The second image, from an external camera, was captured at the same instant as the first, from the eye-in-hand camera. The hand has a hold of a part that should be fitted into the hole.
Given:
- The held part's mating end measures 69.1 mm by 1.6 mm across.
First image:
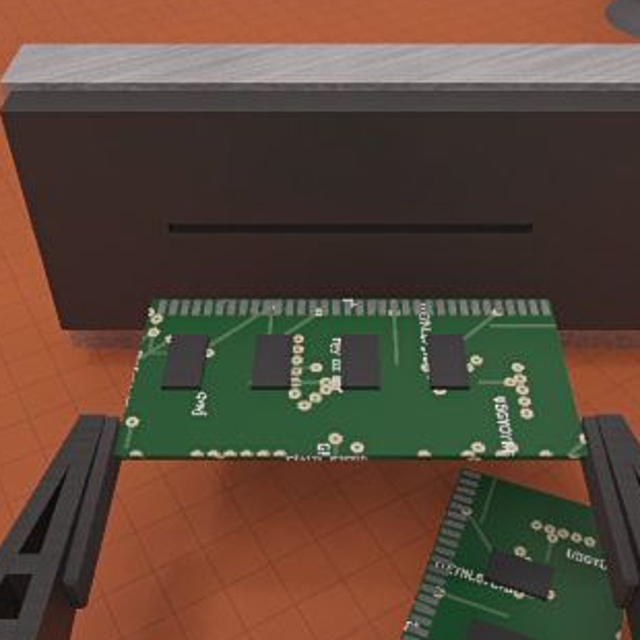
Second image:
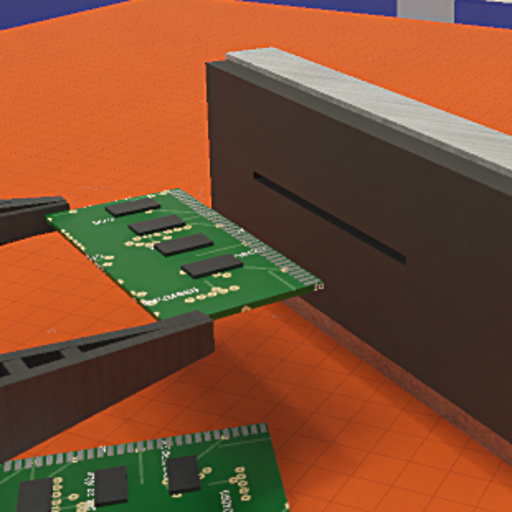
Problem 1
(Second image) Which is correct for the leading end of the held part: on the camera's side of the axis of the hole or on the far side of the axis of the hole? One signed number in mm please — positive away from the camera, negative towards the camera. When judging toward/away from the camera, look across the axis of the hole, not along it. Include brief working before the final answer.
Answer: The second image: leading end at (244, 232), hole at (322, 213)
The first image: leading end at (350, 302), hole at (350, 228)
Let g be the gap along the axis, d the offset away from the second image's camera, and s the offset downward in the second image
s ≈ 0.0 mm
In the second image it looks 18.4 mm out along the axis: 0.87 g + 0.49 d = 18.4
In the first image it looks 0.1 mm across the axis (right is positive): -0.91 d + 0.42 s = 0.1
Solving: g = 21.2 mm, d = -0.1 mm
Final answer: -0.1
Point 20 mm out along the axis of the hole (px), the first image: (350, 297)
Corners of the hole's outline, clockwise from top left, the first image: (171, 223), (529, 223), (527, 233), (172, 233)
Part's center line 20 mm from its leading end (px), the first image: (350, 387)
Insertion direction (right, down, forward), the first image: [0.00, -0.64, 0.77]
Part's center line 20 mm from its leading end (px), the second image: (162, 252)
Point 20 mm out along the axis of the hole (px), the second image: (248, 231)
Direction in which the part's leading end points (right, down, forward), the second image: [0.76, -0.17, 0.62]
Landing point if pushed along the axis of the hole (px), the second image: (322, 214)
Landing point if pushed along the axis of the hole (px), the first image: (350, 228)
